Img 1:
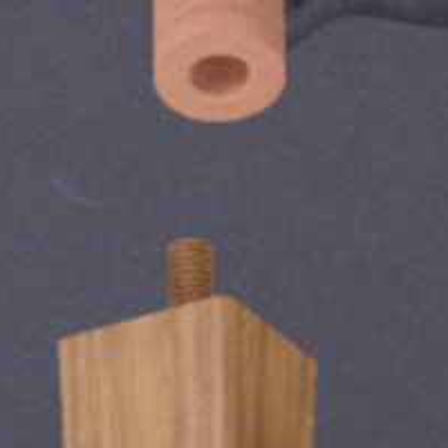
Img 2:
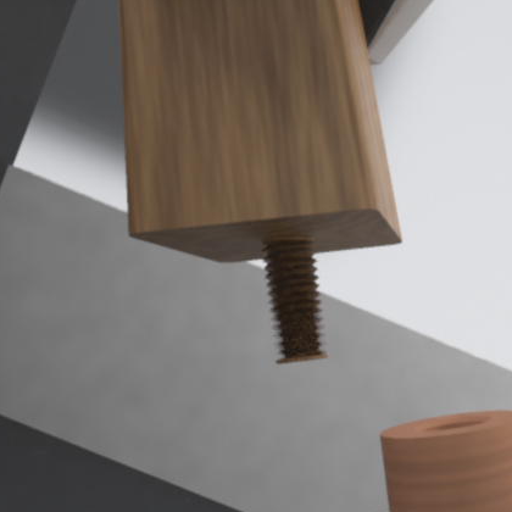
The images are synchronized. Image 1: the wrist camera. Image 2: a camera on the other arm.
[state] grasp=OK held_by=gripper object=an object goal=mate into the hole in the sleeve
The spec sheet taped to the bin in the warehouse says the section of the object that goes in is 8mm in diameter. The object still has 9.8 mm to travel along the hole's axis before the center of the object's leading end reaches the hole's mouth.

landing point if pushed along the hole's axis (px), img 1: (191, 196)
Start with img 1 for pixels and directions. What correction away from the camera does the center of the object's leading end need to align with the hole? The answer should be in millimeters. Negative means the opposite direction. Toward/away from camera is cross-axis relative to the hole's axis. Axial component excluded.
-28.9
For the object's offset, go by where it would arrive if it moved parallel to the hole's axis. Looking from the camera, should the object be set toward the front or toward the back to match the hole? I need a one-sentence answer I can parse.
It should be set toward the front.
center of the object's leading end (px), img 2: (302, 360)
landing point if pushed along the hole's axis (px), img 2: (310, 424)
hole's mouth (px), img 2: (453, 423)
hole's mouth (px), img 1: (219, 79)
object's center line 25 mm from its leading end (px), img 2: (282, 198)
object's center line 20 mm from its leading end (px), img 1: (191, 362)
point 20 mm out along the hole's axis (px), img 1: (220, 211)
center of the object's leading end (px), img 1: (191, 249)
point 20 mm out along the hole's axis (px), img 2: (433, 264)
